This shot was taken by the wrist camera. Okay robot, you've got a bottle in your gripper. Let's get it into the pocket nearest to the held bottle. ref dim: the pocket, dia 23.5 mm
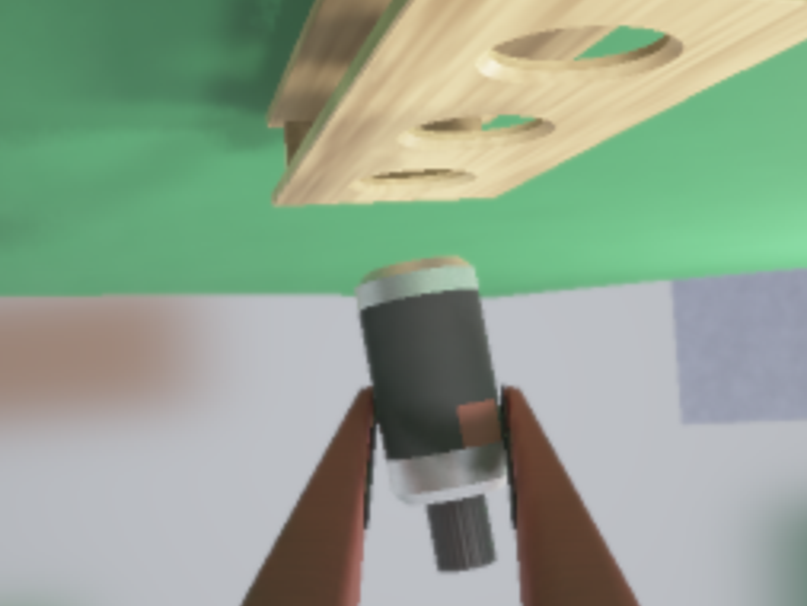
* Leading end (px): (412, 267)
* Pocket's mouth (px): (476, 133)
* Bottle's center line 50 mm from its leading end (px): (466, 562)
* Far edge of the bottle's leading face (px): (414, 272)
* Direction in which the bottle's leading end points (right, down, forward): [-0.18, -0.98, 0.00]
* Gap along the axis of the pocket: 21.8 mm
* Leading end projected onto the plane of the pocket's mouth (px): (402, 139)

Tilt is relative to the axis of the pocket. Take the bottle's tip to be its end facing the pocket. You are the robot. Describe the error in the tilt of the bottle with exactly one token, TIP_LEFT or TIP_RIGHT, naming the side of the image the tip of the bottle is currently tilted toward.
TIP_LEFT

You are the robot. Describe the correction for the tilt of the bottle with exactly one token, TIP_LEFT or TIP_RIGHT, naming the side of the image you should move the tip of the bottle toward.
TIP_RIGHT

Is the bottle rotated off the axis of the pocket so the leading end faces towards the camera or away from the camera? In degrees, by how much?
Away, 2 degrees

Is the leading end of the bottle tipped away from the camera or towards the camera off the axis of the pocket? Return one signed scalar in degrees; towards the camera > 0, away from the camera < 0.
-2

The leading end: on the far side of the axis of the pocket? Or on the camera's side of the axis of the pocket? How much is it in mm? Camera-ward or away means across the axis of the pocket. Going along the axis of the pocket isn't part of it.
Unclear from this view: somewhere between 9.0 mm to the camera's side and 2.0 mm to the far side. I'd look again from closer, or from another side.
